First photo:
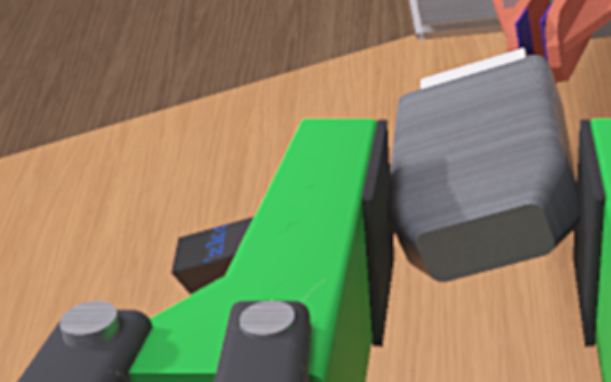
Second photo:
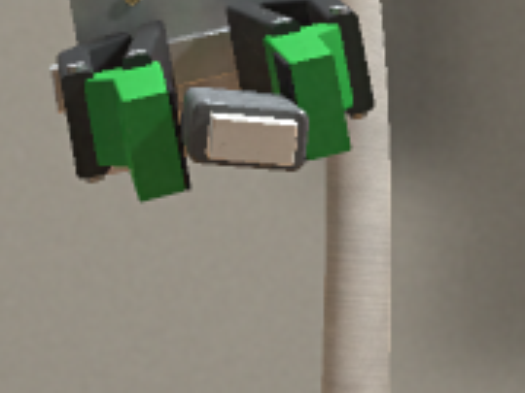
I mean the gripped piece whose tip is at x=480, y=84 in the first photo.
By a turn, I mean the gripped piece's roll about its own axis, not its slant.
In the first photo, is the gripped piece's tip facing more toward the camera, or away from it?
Away

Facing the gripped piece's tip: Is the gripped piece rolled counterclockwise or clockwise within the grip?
Clockwise

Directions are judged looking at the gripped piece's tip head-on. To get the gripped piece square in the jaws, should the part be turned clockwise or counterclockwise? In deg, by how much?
18° counterclockwise

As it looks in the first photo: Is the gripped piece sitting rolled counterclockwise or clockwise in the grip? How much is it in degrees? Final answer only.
18° counterclockwise
